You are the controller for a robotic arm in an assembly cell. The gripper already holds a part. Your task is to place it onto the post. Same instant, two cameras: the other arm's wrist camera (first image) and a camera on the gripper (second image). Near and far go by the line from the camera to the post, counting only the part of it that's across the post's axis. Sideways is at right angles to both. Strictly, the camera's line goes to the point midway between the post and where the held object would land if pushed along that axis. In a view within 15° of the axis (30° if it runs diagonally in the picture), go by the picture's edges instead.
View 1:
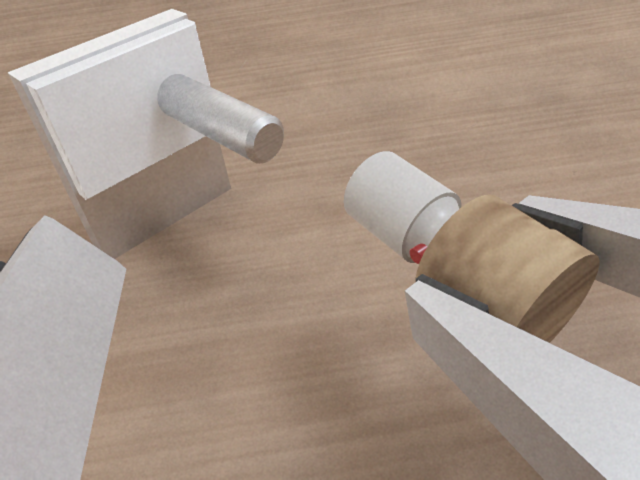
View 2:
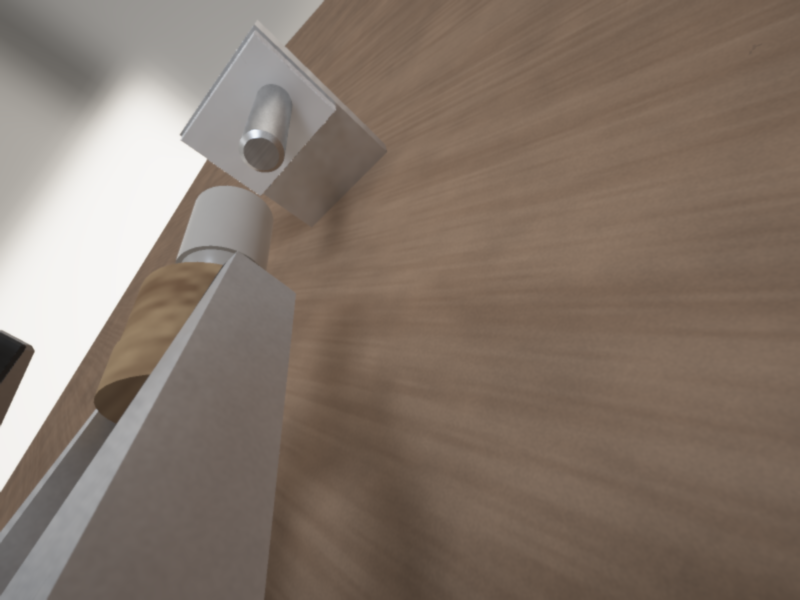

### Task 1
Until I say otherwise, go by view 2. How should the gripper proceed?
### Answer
Swing the part's tail end 8 deg closer to the camera, pivoting on its leading end. Shift the part 3 mm right and 1 mm farther from the camera. Then push it straight on.
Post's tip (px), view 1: (268, 141)
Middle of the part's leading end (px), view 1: (372, 185)
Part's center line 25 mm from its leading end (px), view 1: (438, 233)
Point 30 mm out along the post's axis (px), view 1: (334, 174)
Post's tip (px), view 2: (261, 154)
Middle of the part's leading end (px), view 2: (235, 215)
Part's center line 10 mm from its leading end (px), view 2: (229, 240)
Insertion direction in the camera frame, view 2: [-0.14, -0.69, 0.71]
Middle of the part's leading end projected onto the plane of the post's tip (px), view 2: (254, 148)
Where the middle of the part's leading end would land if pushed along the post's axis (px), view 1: (267, 133)
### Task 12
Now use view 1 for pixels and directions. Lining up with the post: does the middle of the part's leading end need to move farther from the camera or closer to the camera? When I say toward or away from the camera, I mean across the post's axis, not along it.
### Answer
Farther
